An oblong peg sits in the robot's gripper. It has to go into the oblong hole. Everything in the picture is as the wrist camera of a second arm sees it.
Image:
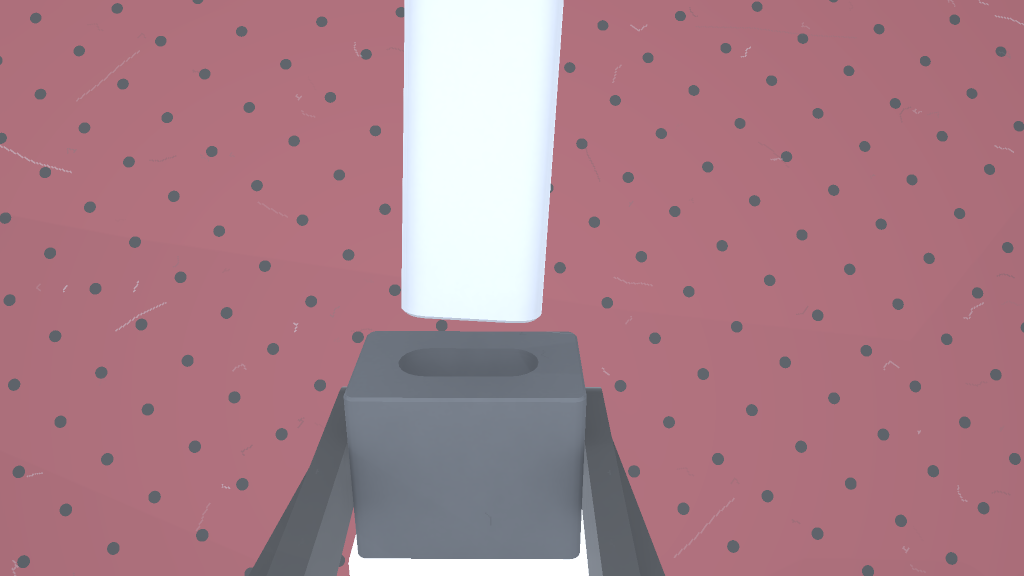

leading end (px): (471, 312)
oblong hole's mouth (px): (468, 361)
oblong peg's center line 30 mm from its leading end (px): (480, 93)
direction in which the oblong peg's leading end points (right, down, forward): [-0.05, 0.95, 0.32]
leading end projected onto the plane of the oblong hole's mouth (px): (472, 371)
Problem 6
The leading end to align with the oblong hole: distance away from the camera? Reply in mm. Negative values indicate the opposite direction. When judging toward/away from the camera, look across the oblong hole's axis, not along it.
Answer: 3.0
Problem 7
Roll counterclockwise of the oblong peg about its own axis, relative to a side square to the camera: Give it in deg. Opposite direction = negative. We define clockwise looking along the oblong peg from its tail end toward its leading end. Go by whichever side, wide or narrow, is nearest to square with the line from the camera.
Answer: -3
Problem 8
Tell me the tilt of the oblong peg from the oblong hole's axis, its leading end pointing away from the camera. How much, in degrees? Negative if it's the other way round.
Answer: -4
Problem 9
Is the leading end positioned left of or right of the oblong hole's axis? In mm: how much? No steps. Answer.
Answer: right, 0.5 mm
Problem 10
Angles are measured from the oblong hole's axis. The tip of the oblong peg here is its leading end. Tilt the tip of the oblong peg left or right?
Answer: Right
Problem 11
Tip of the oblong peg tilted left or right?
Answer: Left
